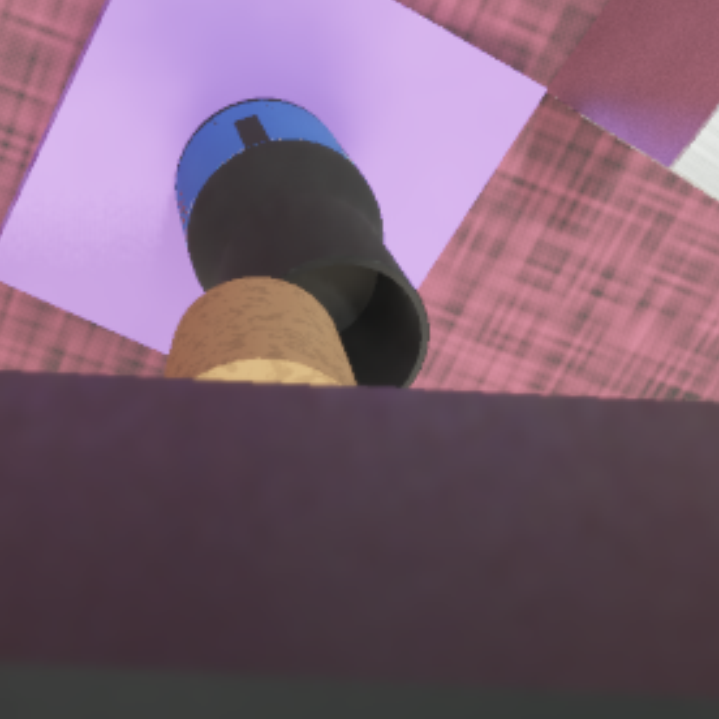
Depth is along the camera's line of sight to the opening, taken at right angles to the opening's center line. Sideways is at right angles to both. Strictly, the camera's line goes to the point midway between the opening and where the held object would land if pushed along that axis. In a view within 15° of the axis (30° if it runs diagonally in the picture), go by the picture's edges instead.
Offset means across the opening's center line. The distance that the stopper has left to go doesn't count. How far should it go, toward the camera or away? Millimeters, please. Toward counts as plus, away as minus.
-11.1 mm
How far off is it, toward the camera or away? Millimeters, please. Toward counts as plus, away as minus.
+11.1 mm
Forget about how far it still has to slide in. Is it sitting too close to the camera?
Yes
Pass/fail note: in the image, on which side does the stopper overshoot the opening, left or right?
Left
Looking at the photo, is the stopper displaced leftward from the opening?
Yes
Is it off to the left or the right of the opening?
left
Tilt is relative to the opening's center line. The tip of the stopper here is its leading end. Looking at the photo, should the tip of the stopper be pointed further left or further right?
It should be pointed further left.
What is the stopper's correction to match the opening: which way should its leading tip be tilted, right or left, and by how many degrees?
Left, 6 degrees
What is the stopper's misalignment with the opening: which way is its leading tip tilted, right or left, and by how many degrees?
Right, 6 degrees
